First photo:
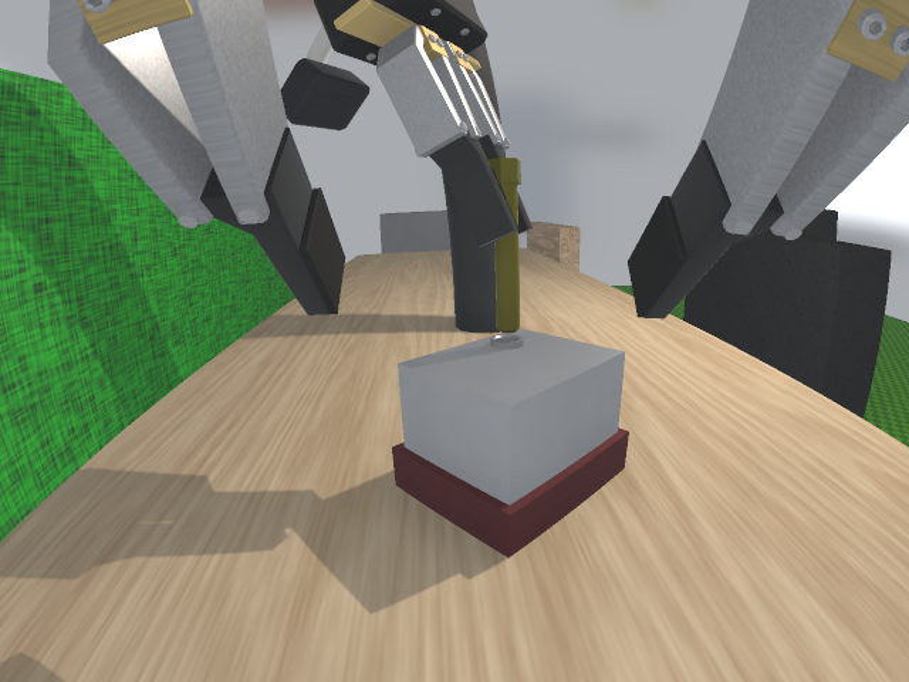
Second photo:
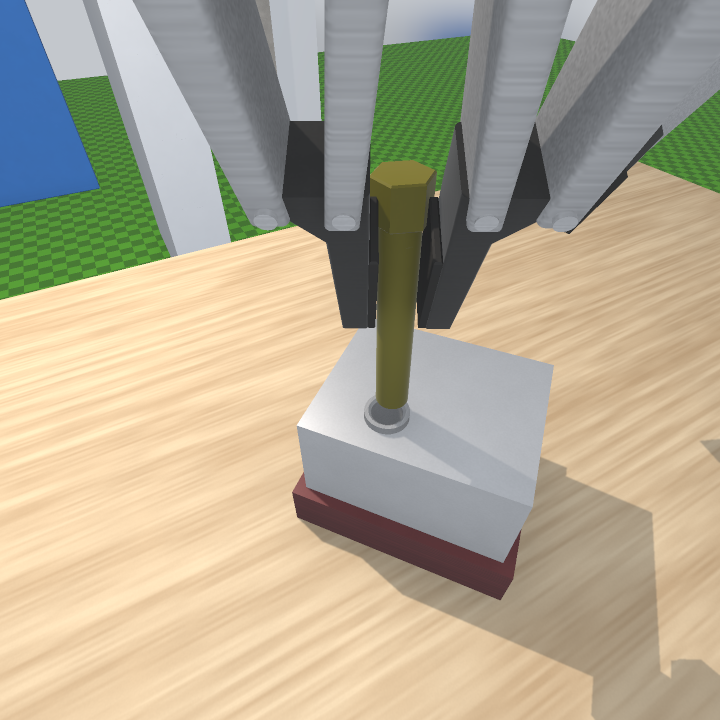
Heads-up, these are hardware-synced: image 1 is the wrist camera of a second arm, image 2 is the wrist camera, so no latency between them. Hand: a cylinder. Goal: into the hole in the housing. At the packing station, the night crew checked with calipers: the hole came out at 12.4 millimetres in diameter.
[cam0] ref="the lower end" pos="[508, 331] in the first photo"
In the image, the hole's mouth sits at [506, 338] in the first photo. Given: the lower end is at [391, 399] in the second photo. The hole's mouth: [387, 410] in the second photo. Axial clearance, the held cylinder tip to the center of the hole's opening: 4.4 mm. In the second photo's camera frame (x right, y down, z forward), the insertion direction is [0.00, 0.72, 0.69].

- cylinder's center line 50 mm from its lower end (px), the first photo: [506, 234]
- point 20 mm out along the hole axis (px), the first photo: [506, 300]
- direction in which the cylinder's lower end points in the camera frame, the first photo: [0.04, 0.97, 0.26]
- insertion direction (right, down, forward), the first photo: [0.03, 0.96, 0.28]
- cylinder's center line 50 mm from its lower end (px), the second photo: [396, 294]
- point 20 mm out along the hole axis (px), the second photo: [389, 374]
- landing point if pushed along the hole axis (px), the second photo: [391, 407]
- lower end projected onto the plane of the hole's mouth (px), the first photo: [508, 339]
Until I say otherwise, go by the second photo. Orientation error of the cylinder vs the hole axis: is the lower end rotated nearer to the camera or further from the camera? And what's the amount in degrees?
further, 1°
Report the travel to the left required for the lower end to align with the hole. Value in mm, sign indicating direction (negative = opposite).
1
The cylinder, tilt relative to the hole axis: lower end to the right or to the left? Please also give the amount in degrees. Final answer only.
right, 1°
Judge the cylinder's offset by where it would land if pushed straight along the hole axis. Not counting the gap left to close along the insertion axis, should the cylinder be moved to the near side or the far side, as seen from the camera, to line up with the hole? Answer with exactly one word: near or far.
near
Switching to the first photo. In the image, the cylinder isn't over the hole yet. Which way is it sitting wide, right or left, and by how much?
Right, 1 mm
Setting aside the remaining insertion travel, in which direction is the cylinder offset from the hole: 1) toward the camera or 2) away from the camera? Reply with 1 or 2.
1
